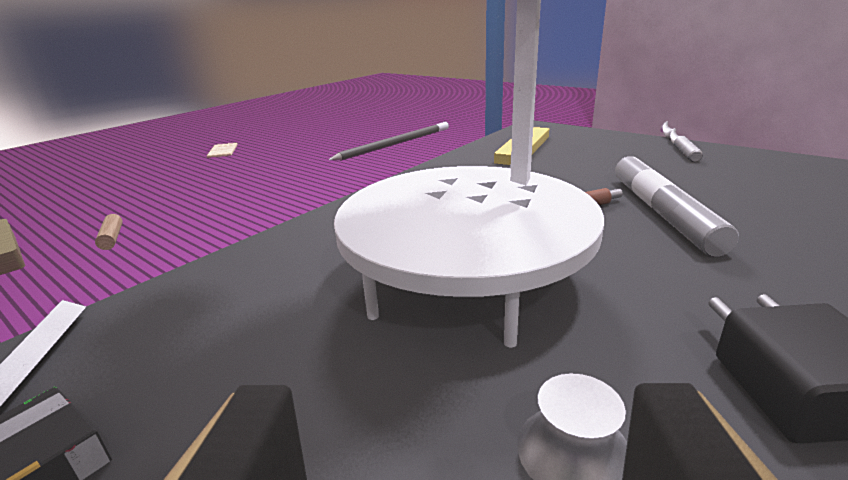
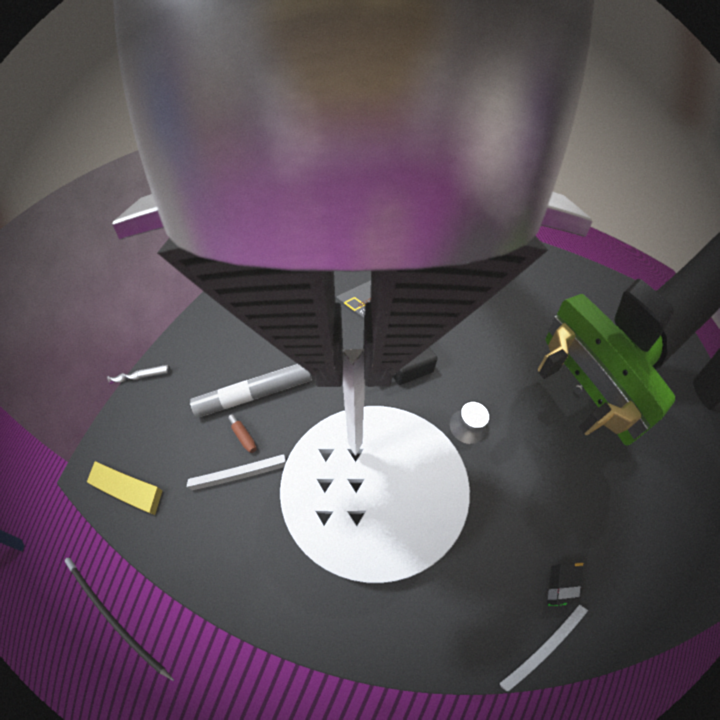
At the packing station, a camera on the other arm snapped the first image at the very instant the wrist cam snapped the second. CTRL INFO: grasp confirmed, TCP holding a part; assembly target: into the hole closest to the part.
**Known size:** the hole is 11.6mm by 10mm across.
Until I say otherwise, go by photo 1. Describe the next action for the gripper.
It's lined up and straight, so slide it straight in.
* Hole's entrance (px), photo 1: (521, 202)
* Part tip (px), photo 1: (522, 182)
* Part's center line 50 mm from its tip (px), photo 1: (528, 62)
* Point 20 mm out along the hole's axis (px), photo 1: (524, 159)
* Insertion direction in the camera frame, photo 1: [0.04, 0.89, 0.46]
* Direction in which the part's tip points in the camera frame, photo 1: [0.04, 0.89, 0.45]
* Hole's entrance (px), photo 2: (355, 453)
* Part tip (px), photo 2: (355, 447)
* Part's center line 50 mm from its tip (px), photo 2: (354, 402)
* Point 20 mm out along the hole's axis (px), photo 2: (355, 439)
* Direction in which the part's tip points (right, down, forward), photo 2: [0.00, 0.67, 0.75]
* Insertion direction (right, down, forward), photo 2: [-0.01, 0.66, 0.75]
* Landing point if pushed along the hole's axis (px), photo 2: (355, 453)
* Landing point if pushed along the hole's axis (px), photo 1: (521, 202)
